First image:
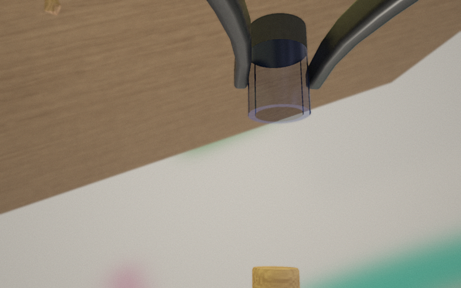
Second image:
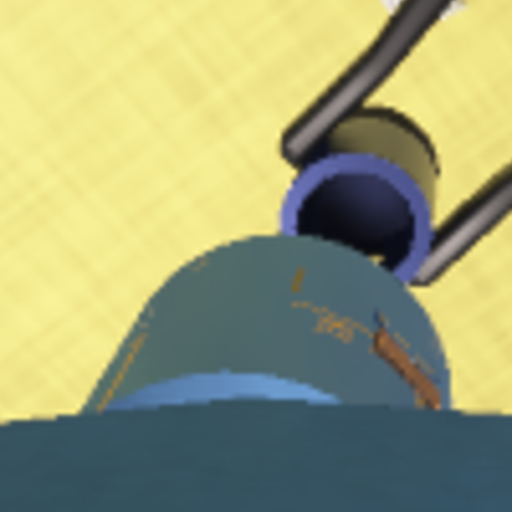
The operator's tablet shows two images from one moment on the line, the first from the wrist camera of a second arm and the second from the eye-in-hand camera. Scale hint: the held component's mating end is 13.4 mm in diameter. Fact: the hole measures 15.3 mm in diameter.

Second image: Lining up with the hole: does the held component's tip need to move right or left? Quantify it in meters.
0.0024 m right

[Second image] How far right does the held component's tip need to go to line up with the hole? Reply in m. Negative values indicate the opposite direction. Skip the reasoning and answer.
0.0024

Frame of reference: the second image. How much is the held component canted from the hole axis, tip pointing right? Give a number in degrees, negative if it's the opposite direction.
-1

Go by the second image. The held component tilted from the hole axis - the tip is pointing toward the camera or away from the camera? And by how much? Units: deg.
3 deg away

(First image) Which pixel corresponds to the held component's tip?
x=275, y=267

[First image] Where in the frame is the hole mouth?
x=279, y=114

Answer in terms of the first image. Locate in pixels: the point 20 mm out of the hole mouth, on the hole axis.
x=281, y=177

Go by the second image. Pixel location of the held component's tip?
x=299, y=335

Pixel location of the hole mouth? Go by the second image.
x=354, y=228

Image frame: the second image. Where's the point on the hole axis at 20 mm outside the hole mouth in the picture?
x=341, y=275

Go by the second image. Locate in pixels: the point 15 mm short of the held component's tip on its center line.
x=288, y=380

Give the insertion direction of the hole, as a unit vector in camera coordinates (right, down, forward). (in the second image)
[0.13, -0.36, 0.92]

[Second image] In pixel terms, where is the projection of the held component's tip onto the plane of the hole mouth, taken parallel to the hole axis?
x=338, y=217

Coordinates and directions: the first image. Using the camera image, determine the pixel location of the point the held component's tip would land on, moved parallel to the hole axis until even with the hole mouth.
x=270, y=115
